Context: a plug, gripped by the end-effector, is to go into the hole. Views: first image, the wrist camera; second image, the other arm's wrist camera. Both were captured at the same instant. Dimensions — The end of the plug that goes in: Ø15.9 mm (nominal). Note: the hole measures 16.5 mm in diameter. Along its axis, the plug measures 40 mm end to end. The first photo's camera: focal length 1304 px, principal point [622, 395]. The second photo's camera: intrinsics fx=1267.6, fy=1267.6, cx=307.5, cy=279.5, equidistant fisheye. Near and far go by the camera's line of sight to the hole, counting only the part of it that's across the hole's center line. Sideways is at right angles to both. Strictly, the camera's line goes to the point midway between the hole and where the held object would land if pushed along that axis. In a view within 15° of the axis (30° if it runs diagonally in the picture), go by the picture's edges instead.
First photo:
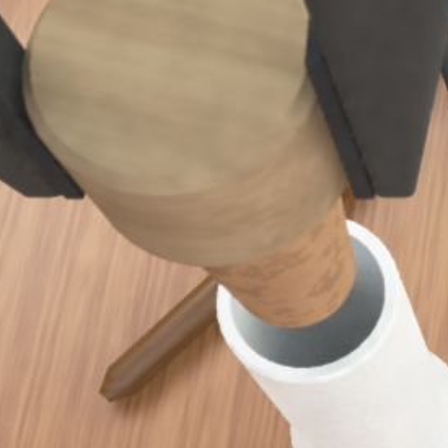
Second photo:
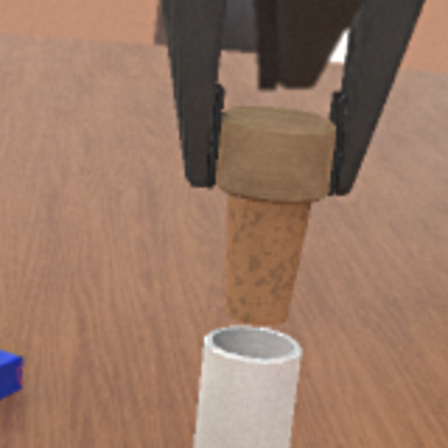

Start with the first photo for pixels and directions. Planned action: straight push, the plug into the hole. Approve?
Yes. It's lined up and straight, so guide it straight in.
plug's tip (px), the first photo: [294, 271]
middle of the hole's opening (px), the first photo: [307, 295]
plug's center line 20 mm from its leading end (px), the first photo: [242, 179]
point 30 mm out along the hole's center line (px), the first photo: [230, 158]
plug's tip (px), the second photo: [256, 314]
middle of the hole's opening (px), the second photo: [253, 342]
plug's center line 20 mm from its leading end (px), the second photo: [267, 217]
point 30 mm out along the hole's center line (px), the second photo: [269, 197]
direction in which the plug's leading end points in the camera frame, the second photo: [-0.12, 0.95, 0.30]
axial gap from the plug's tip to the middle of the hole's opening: 6.1 mm
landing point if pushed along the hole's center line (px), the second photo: [253, 343]
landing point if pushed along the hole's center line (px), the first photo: [308, 294]
